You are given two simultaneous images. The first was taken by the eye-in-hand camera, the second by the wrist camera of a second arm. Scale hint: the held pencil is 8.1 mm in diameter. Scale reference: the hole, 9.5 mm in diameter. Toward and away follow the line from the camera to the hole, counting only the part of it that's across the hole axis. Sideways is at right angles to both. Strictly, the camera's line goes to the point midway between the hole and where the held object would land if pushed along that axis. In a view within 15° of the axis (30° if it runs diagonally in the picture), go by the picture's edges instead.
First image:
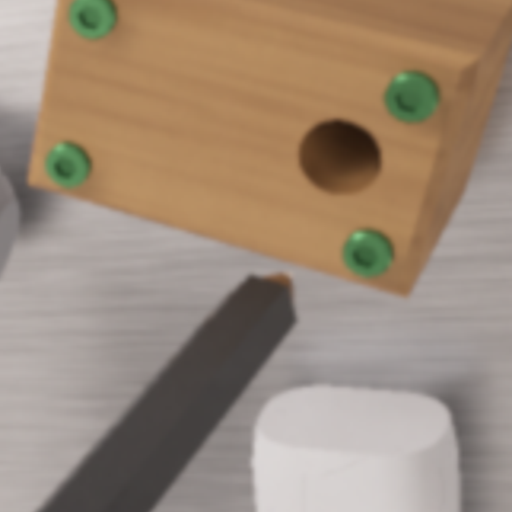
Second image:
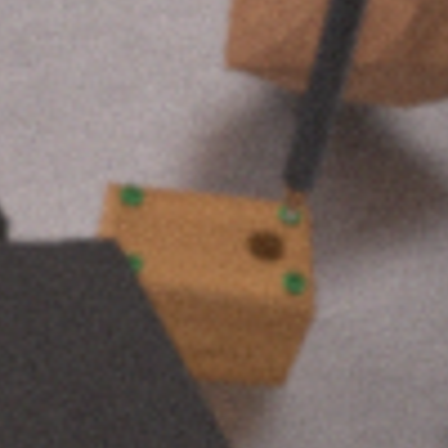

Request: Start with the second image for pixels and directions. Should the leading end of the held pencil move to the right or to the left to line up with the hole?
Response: left
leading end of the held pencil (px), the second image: (288, 219)
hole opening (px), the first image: (339, 157)
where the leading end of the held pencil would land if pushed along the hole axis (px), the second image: (270, 269)
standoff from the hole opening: 17 mm
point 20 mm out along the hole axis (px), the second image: (287, 187)
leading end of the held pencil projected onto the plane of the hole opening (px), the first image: (331, 209)
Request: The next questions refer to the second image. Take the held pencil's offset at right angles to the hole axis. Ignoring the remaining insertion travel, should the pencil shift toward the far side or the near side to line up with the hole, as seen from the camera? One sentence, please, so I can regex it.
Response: It should shift toward the far side.
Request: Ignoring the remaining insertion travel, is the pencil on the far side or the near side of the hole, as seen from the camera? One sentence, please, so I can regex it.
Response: It is on the near side.
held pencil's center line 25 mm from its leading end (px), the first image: (220, 358)
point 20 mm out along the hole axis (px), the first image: (289, 232)
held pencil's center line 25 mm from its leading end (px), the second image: (314, 129)
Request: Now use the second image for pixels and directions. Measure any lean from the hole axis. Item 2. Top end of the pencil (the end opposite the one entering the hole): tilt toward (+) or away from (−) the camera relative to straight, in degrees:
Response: -6°
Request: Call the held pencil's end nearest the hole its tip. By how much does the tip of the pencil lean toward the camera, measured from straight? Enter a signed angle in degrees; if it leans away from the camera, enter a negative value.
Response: 6°
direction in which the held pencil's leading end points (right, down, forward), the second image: [-0.02, 0.75, 0.66]
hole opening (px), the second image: (266, 246)
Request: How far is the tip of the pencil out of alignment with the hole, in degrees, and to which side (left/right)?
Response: 3 degrees, right
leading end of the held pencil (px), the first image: (288, 274)
